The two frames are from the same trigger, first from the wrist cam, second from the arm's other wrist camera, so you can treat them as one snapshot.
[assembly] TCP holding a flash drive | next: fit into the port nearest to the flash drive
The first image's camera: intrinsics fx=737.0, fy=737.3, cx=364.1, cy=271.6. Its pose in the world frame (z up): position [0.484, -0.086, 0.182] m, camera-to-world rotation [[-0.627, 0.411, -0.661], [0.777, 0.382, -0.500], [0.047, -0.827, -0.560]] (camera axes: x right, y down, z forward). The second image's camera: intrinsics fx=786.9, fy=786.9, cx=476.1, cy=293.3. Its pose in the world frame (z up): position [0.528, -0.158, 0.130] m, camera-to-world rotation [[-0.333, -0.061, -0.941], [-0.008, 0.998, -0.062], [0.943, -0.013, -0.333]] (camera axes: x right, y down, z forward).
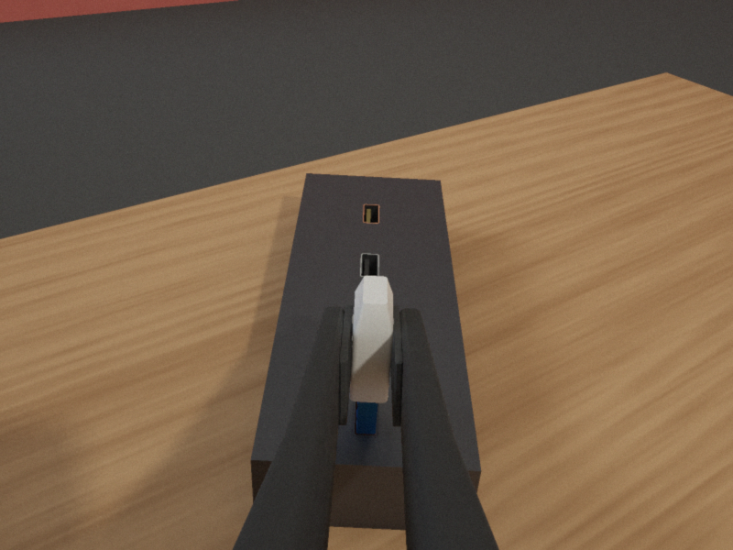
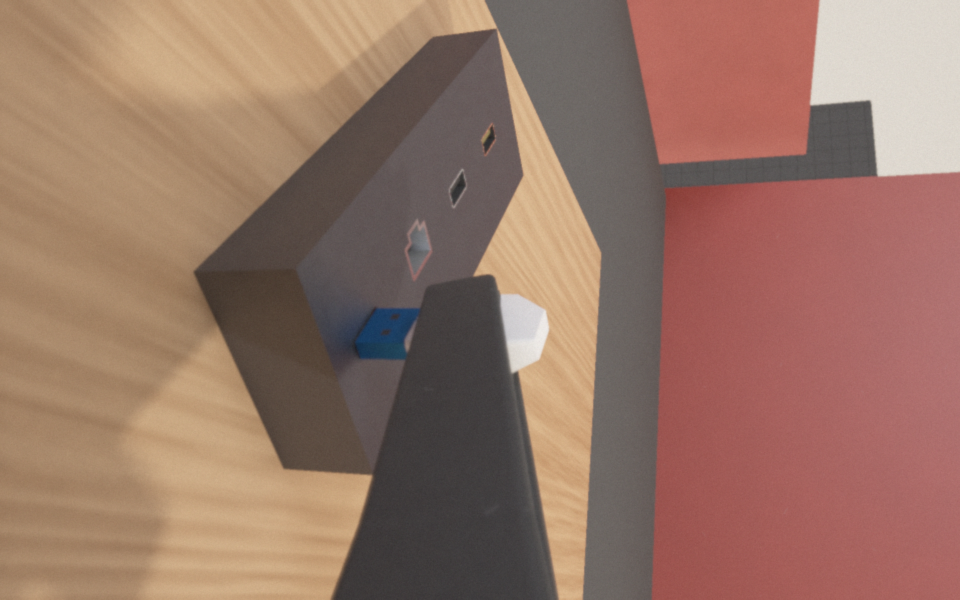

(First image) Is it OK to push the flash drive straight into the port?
Yes. It's lined up and straight, so push it straight in.
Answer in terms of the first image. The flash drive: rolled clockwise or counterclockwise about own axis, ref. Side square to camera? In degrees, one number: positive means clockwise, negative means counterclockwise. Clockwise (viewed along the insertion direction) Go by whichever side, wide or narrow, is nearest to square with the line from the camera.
-2
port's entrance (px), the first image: (365, 416)
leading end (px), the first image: (366, 415)
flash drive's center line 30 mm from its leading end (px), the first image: (373, 315)
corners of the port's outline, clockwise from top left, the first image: (355, 397), (376, 398), (375, 435), (354, 434)
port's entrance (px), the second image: (367, 332)
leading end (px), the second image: (368, 333)
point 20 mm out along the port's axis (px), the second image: (458, 332)
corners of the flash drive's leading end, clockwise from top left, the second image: (376, 307), (381, 324), (360, 359), (353, 342)
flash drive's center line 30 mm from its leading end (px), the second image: (507, 334)
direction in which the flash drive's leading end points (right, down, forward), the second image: [-0.94, 0.01, 0.33]
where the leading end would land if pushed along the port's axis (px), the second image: (367, 333)
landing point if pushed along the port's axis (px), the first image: (366, 416)
